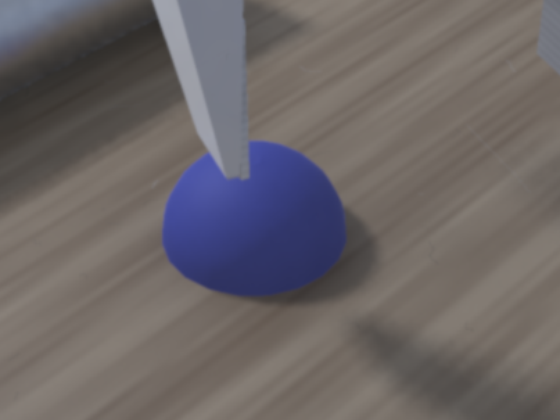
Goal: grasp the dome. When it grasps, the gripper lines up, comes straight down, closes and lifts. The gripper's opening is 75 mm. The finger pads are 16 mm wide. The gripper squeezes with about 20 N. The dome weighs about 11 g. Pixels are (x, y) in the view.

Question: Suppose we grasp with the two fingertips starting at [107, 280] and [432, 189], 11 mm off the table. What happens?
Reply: It slips out of the fingers as they lift.
